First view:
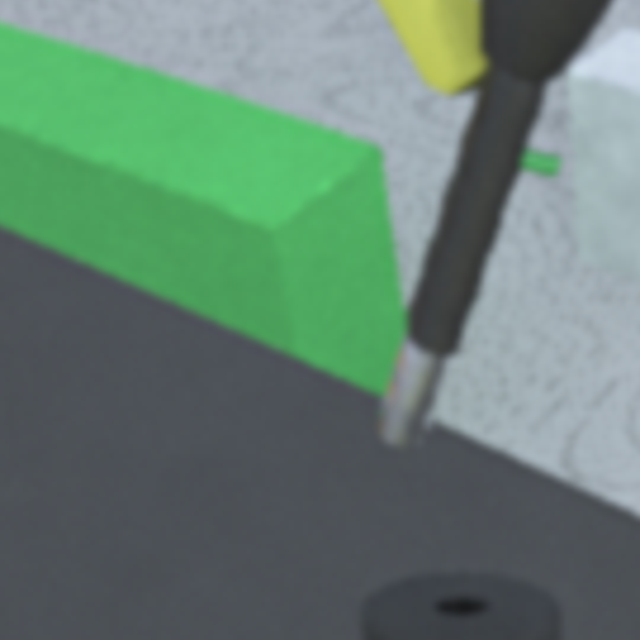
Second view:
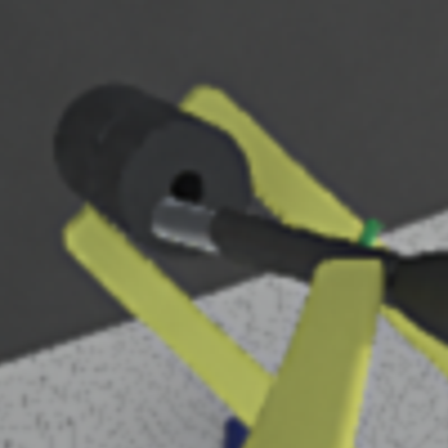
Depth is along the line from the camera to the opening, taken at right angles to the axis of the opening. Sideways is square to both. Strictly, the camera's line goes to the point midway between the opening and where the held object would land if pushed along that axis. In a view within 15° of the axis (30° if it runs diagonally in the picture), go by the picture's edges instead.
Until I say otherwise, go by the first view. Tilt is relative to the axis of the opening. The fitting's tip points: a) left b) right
a
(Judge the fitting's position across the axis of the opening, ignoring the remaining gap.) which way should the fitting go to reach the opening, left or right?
right
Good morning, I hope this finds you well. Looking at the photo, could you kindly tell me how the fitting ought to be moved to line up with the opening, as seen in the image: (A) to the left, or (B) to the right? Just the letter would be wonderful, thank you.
B
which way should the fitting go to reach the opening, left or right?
right
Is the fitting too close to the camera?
No.
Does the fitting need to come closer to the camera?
Yes.
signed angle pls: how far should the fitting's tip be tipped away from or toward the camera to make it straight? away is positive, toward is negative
-19°
